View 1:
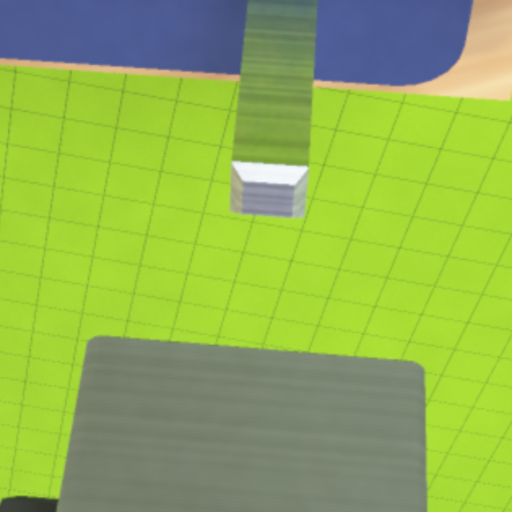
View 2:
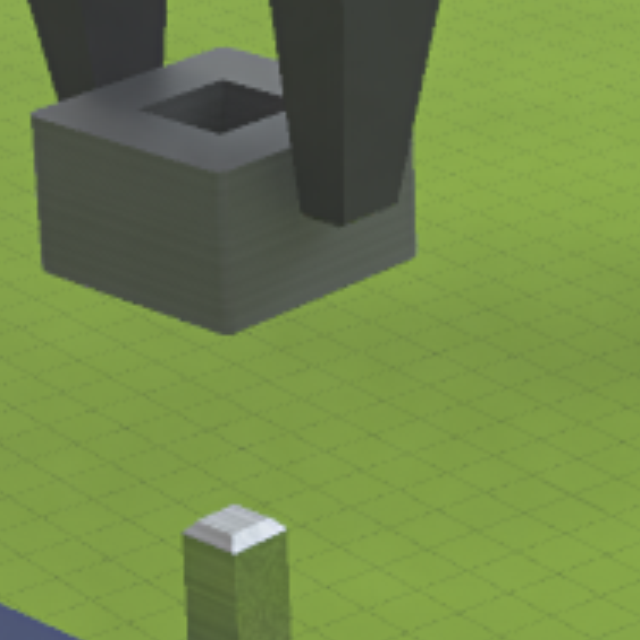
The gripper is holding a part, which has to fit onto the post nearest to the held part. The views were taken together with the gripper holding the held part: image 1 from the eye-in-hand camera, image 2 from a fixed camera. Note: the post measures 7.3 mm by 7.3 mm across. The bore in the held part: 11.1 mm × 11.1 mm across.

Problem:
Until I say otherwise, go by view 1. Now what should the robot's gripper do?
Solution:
It's lined up and straight, so guide it straight on.
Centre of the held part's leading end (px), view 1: [250, 438]
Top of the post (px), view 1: [267, 199]
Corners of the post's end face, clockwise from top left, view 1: [243, 180], [294, 184], [292, 217], [241, 214]
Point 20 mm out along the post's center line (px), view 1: [254, 377]
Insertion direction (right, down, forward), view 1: [0.09, -0.70, 0.71]
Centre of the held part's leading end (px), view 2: [229, 264]
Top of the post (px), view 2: [233, 519]
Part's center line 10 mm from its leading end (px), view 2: [224, 165]
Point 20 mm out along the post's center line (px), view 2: [224, 331]
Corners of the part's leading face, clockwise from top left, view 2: [36, 271], [231, 196], [422, 257], [227, 339]
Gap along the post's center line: 26.6 mm
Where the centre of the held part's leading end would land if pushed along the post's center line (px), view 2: [241, 516]
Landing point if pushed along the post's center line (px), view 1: [269, 192]
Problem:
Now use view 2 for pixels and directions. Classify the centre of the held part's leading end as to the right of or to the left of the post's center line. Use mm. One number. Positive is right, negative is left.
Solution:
+0.8
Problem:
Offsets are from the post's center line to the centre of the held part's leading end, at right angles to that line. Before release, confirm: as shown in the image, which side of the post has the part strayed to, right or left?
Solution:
Right
